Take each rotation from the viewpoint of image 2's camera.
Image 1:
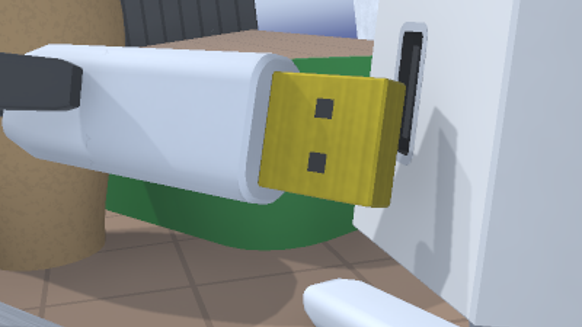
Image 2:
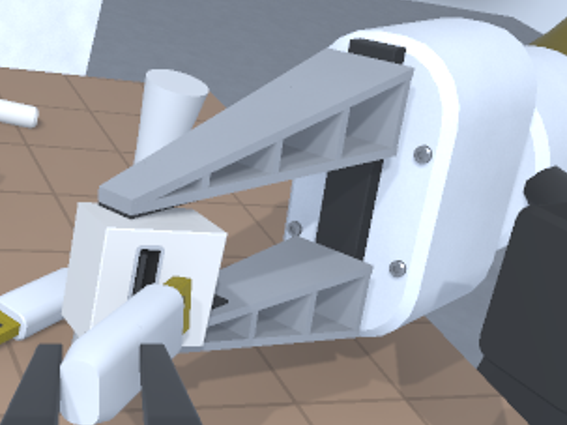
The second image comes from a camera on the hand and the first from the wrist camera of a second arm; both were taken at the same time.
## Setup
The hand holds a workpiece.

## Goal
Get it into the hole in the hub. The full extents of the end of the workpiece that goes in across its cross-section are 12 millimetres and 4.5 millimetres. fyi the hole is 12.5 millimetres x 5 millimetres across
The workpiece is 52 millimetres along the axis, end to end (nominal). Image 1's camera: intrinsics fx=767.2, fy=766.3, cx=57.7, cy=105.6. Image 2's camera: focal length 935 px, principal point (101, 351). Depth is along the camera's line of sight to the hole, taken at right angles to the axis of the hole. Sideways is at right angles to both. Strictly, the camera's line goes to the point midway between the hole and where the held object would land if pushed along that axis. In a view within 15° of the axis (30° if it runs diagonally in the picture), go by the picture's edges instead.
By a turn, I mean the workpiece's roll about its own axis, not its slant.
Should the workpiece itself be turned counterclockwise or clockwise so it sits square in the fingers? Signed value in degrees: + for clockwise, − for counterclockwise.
-1
